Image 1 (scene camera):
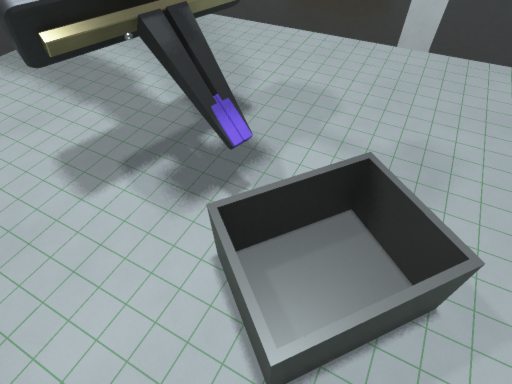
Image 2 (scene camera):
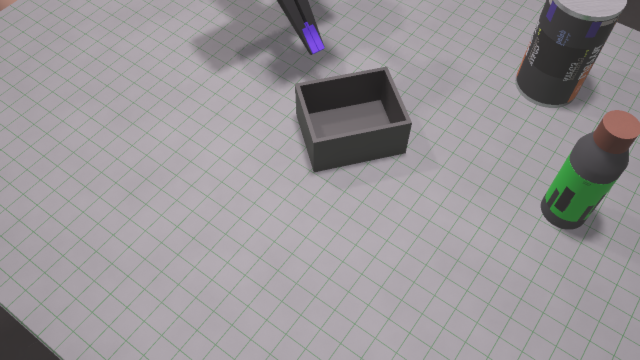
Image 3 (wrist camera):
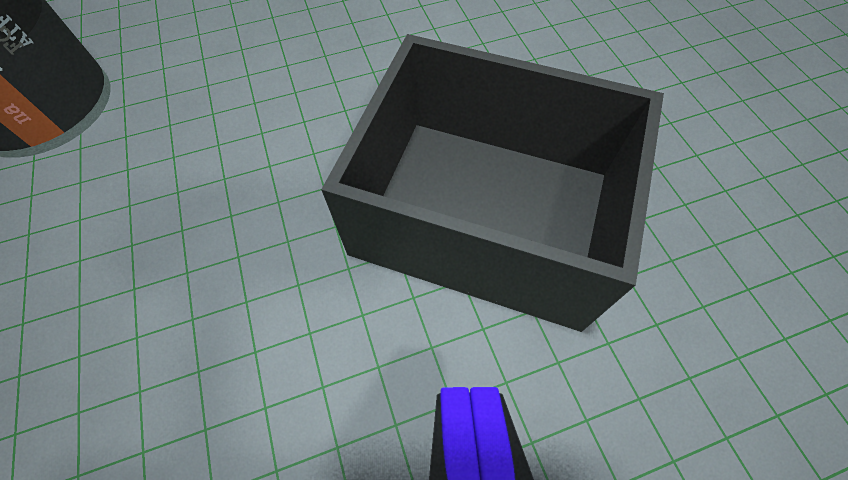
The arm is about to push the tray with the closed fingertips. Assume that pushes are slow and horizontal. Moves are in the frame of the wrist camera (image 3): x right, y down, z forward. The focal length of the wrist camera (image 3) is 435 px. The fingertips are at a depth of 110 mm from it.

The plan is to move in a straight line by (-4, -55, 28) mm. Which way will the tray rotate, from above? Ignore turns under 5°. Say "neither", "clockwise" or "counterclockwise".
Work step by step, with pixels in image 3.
The push goes from (468, 398) to (446, 193).
In image 3, it goes mostly up.
The center of mass is at (491, 188). Projected to the push's height, it's at (500, 149).
The push's line passes left of the center of mass.
Pushing up, left of the center of mass, turns it clockwise.
Answer: clockwise
